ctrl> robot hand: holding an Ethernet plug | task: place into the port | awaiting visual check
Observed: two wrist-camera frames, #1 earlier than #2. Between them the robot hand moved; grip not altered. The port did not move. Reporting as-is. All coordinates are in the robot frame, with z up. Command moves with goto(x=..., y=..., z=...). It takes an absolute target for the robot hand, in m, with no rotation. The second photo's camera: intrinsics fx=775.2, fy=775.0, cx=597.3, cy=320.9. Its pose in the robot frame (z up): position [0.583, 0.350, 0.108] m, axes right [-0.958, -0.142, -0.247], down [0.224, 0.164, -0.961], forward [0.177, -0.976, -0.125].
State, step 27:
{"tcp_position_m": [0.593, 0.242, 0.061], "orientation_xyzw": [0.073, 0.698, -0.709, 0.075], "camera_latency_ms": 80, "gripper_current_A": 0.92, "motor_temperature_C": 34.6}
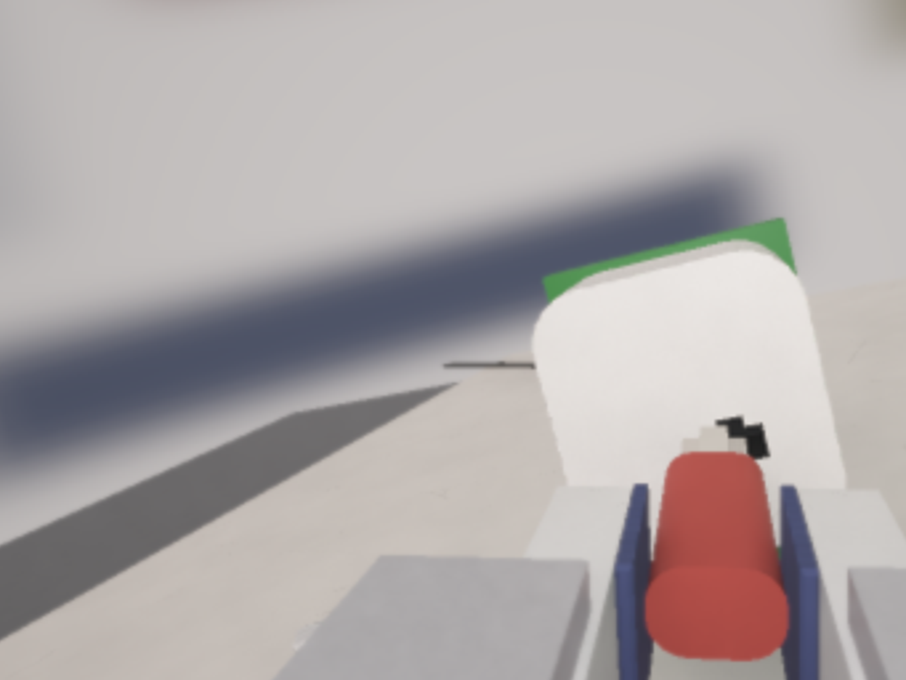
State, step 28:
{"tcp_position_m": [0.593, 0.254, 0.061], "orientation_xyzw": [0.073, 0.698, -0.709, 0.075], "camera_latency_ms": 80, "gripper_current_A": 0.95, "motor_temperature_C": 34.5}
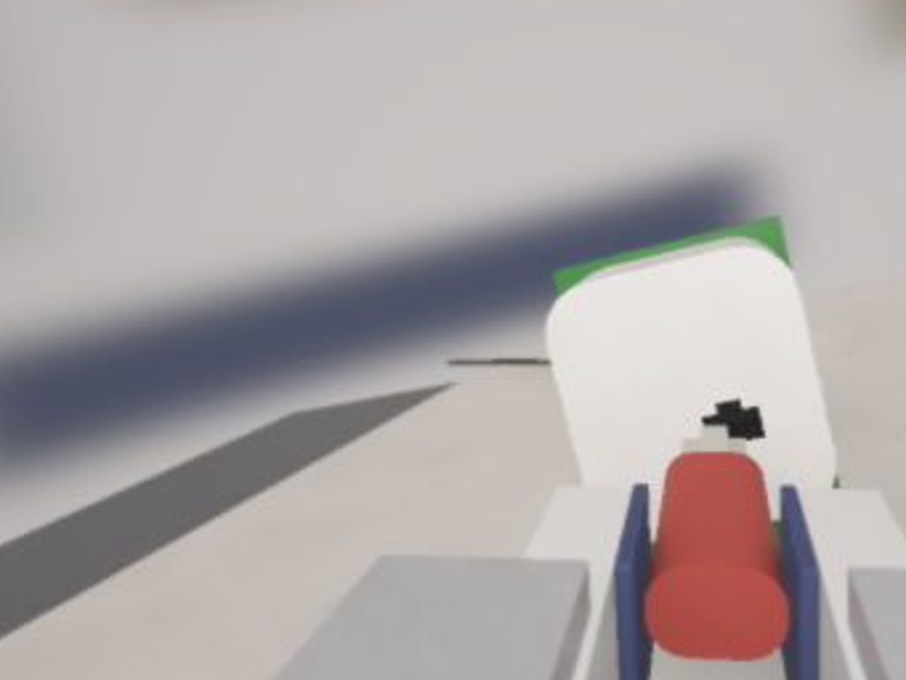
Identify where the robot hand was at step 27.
[0.593, 0.242, 0.061]

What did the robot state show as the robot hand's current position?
[0.593, 0.254, 0.061]
